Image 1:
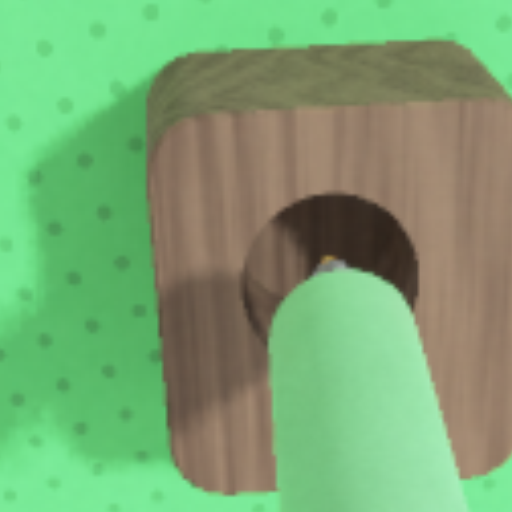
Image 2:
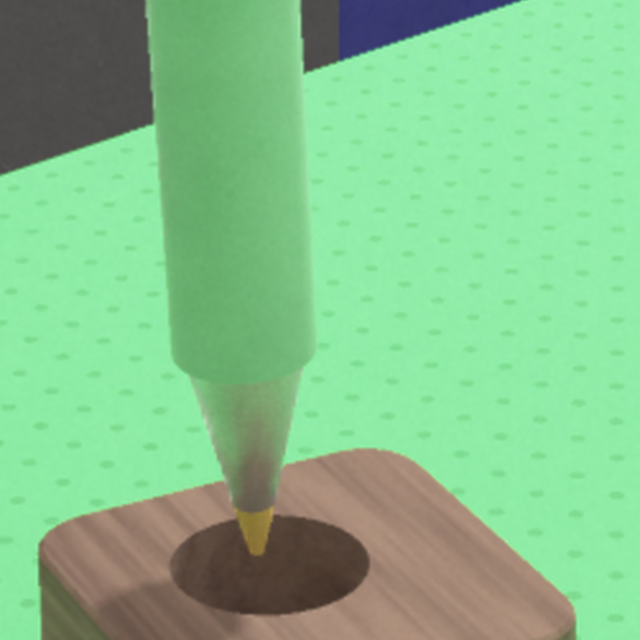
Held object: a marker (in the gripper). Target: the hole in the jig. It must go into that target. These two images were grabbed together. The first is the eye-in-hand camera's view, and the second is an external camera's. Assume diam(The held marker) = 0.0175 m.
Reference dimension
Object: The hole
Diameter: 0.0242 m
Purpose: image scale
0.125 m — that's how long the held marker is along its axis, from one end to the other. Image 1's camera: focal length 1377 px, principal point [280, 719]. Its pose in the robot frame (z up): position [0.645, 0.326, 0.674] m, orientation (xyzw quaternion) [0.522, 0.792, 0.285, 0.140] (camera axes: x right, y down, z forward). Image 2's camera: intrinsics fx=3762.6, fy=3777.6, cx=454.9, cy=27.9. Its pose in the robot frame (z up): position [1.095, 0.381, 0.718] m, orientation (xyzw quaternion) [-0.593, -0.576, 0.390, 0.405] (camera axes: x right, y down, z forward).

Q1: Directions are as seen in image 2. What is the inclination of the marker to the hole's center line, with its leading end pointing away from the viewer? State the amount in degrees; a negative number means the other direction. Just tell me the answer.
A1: +2
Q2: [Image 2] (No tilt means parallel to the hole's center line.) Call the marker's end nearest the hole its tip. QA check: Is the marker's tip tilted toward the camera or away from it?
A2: The tip is tilted 2° away from the camera.
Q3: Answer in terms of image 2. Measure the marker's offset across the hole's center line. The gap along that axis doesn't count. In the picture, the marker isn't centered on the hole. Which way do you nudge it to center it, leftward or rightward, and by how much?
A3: Rightward, 2 mm
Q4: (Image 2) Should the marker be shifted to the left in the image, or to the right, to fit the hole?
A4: It should be shifted to the right.
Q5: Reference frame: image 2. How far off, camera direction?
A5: 3 mm too far from the camera.
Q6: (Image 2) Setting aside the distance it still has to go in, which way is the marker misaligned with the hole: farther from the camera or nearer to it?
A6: Farther
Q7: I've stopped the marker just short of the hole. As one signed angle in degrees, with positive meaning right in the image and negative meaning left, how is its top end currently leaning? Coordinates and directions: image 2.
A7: -2°
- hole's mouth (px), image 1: [330, 285]
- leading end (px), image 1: [328, 262]
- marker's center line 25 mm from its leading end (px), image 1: [341, 334]
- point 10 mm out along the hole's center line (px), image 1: [338, 311]
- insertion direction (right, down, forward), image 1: [-0.08, -0.60, 0.80]
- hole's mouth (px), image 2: [269, 564]
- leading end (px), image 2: [256, 551]
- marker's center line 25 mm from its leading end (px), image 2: [245, 369]
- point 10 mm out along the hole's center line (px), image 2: [268, 490]
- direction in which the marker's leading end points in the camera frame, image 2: [0.03, 0.92, 0.40]
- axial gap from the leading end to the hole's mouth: 0 mm
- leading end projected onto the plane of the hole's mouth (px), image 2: [256, 552]
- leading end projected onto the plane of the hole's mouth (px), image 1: [328, 261]
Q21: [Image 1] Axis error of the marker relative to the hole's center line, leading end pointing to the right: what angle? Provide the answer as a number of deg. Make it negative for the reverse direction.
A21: +3
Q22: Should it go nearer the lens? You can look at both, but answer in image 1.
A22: No
